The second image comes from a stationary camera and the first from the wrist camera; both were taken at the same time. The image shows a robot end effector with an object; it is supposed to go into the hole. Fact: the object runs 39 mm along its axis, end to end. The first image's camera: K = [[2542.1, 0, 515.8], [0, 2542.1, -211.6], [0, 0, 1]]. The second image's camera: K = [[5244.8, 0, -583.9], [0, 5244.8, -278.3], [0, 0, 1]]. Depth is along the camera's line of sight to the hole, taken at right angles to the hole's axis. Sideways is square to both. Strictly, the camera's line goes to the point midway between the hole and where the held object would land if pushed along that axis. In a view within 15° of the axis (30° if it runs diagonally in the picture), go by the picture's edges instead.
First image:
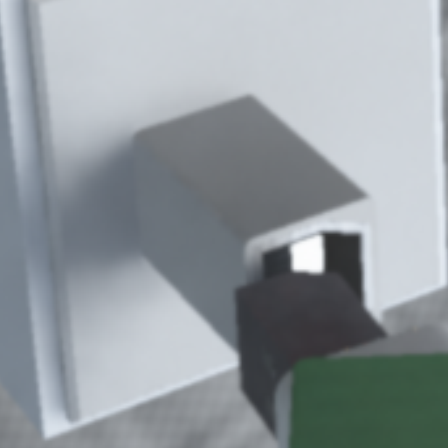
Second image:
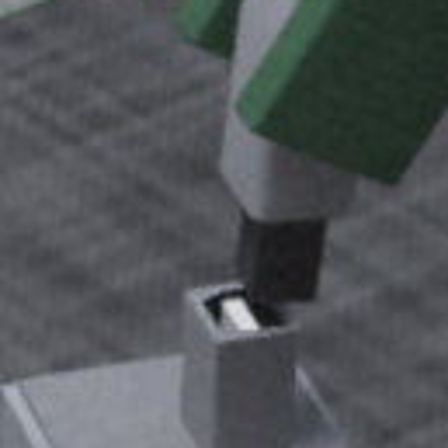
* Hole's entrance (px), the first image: [314, 286]
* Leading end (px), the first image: [287, 321]
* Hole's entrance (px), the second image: [241, 310]
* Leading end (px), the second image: [272, 286]
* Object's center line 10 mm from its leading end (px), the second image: [283, 209]
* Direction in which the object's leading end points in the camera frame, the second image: [-0.05, 0.90, 0.42]
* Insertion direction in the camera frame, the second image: [0.04, 0.89, 0.46]
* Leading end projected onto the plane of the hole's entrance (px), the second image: [271, 305]
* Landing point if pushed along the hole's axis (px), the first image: [267, 302]
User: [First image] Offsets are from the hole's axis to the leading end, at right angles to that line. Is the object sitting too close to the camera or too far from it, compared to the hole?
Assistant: Too close
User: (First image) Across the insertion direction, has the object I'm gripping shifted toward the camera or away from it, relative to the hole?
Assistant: It has shifted toward the camera.
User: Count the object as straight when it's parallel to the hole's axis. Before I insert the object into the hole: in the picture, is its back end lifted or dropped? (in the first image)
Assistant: Dropped
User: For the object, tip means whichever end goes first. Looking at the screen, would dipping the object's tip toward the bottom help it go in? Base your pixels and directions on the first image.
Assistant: Yes
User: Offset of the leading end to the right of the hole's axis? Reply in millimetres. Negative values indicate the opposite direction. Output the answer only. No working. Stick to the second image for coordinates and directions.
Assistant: 3.4
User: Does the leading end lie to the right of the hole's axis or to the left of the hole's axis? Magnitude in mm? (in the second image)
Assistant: Right, 3.4 mm
